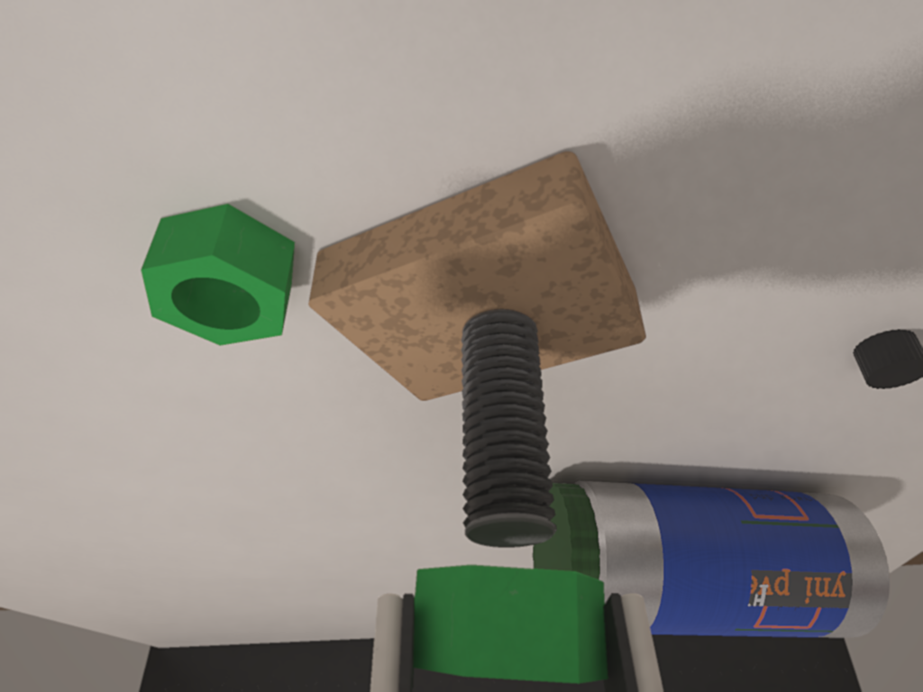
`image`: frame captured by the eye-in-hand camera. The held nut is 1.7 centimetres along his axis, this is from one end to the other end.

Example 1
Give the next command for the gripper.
Swing the held nut's rear end 5° right and 9° closer to the camera, pivoting on its leading end. Shift the held nut 4 mm farther from the camera. Then push it straight on.
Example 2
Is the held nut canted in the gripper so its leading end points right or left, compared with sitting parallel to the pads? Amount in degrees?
Right, 3°
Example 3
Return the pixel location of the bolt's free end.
[510, 535]
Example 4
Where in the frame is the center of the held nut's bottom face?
[510, 574]
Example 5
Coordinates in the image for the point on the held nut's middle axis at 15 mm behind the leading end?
[509, 660]
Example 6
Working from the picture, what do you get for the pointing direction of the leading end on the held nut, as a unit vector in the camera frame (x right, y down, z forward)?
[0.06, -0.90, 0.43]
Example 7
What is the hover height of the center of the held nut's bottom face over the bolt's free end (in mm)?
9 mm
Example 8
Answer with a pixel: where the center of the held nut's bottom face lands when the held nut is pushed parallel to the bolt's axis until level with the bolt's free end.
[508, 529]
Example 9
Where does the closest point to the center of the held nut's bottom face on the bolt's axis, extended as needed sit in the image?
[512, 579]
